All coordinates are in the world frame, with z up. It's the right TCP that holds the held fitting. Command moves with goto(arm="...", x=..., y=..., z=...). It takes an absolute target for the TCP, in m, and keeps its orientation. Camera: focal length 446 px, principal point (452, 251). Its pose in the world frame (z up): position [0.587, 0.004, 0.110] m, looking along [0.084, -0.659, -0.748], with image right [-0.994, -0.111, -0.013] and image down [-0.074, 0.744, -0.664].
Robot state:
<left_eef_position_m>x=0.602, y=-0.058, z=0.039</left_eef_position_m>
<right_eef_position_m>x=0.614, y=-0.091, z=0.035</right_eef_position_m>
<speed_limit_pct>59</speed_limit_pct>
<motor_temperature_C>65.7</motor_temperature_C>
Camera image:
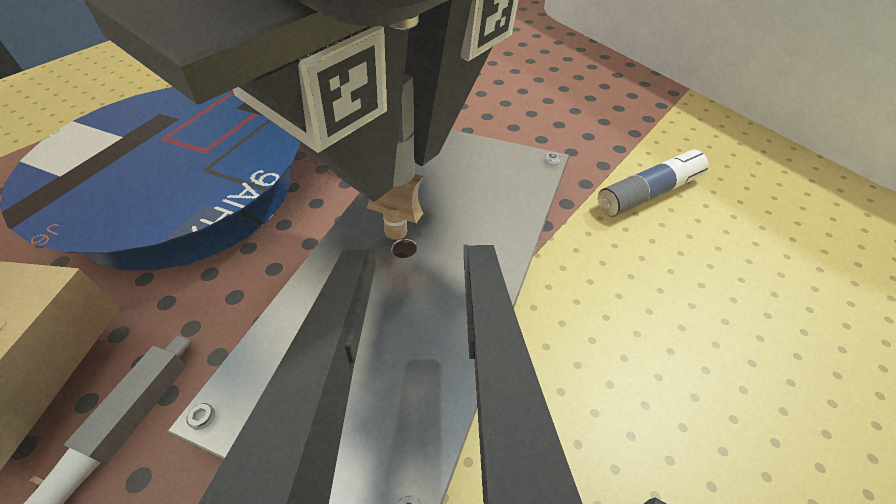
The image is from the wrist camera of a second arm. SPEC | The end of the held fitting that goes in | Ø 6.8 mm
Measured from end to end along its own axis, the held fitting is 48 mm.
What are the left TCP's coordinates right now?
x=0.602, y=-0.058, z=0.039

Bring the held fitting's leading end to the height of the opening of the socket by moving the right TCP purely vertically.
goto(arm="right", x=0.614, y=-0.091, z=0.031)
